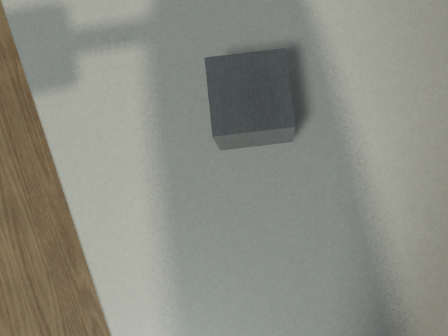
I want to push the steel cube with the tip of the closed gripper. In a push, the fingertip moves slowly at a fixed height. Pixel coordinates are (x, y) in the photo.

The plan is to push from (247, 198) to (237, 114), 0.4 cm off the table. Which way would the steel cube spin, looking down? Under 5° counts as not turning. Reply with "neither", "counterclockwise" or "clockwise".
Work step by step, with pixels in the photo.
In the photo, it goes mostly up.
The center of mass is at (251, 101). Projected to the push's height, it's at (252, 109).
The push's line passes left of the center of mass.
Pushing up, left of the center of mass, turns it clockwise.
Answer: clockwise
